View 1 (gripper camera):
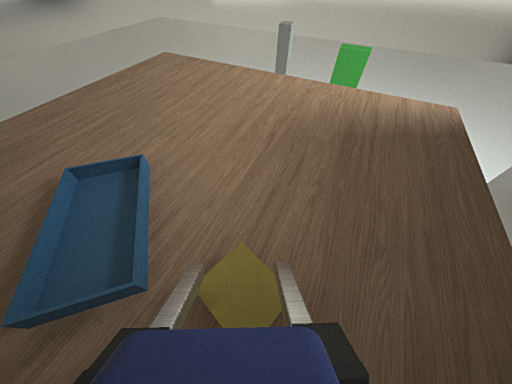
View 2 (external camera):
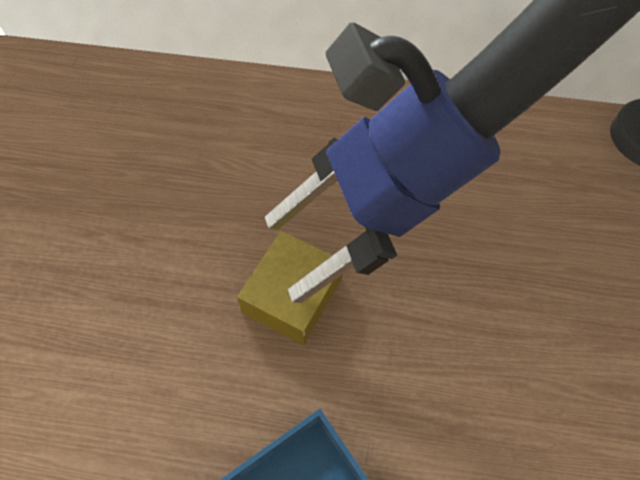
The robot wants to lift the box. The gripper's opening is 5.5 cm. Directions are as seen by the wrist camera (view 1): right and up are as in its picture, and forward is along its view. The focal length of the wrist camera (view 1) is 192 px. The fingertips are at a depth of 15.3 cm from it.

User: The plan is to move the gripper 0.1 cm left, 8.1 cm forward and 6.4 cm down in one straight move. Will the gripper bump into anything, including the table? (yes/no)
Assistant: yes

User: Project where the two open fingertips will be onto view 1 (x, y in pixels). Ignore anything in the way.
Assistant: (221, 295) and (266, 294)

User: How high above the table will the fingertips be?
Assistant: -2.2 cm

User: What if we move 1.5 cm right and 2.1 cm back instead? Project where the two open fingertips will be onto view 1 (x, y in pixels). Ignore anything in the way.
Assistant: (218, 282) and (298, 280)

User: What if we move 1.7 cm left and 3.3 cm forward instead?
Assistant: (196, 256) and (253, 255)
